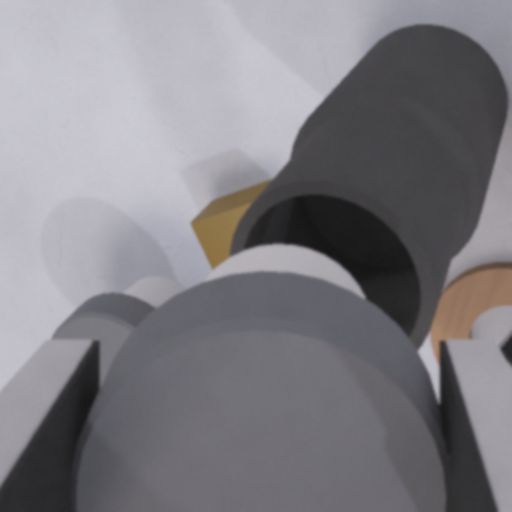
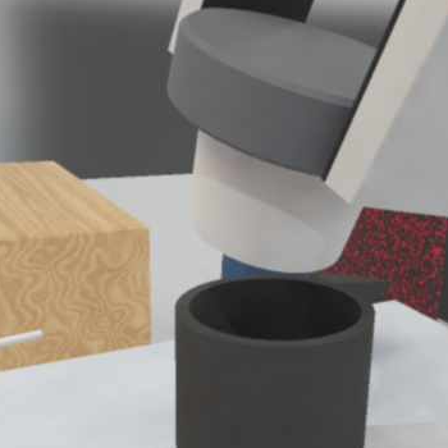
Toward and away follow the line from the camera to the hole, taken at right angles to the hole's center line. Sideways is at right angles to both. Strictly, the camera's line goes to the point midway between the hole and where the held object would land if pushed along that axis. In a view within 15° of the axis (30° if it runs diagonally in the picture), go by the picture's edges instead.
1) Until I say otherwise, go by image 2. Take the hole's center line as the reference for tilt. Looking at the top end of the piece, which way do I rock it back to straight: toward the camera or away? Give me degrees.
Away from the camera, 13°

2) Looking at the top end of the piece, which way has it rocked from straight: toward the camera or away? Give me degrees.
Toward the camera, 13°

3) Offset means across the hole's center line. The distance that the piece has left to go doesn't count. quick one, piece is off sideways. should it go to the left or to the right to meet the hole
to the right

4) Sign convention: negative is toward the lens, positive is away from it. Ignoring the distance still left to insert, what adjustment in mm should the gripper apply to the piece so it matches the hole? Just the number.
-2.6

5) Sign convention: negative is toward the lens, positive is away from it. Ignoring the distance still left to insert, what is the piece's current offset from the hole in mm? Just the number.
2.6

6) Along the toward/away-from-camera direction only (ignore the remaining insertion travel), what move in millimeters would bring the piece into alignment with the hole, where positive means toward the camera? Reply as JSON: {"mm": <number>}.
{"mm": 2.6}

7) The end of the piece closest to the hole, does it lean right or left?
It leans left.
